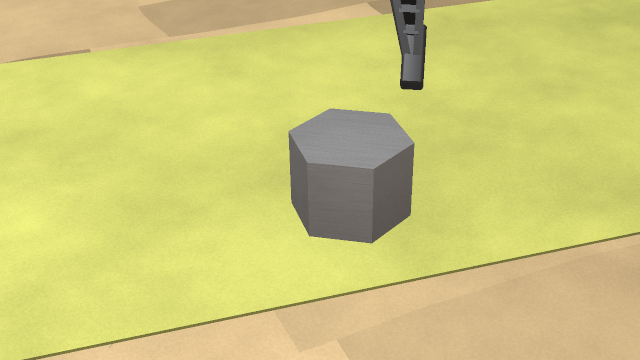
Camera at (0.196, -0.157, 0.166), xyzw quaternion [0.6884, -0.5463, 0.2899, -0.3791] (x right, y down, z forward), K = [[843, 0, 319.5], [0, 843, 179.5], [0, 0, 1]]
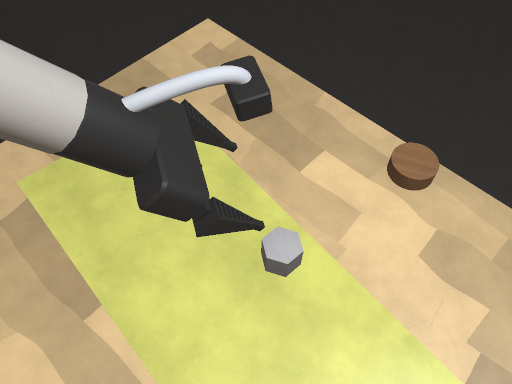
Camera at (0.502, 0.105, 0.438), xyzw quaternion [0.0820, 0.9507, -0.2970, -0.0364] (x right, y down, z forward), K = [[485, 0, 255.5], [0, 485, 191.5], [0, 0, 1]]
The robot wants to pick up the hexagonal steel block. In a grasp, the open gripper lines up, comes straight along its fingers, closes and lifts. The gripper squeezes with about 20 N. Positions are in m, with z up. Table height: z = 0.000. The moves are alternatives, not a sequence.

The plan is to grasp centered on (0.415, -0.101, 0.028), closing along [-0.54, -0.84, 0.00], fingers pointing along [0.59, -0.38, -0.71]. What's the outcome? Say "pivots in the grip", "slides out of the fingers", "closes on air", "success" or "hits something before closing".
slides out of the fingers

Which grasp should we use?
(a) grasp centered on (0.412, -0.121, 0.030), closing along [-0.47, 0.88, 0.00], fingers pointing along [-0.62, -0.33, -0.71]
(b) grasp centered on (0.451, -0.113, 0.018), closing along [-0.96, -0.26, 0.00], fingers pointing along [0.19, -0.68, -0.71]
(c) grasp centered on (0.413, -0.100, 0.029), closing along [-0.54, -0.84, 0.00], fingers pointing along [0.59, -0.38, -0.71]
(b)

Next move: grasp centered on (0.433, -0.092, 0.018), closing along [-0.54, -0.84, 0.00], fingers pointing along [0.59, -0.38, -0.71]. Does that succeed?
Yes

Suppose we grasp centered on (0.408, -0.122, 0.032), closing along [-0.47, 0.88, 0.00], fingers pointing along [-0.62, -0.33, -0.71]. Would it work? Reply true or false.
false

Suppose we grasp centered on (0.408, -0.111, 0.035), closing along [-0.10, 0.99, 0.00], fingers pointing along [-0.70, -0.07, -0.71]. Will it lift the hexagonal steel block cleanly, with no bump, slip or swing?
No.

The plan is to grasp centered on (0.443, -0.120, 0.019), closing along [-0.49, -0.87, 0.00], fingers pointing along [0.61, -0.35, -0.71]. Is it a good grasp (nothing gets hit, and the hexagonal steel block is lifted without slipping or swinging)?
Yes.
